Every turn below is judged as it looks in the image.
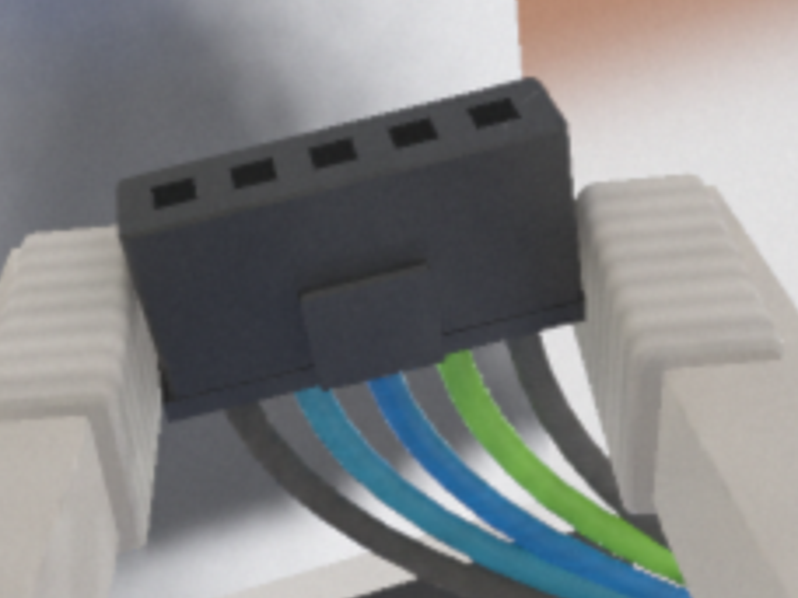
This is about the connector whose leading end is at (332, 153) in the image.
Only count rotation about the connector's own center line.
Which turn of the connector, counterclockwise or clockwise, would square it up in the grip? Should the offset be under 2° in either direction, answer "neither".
Clockwise
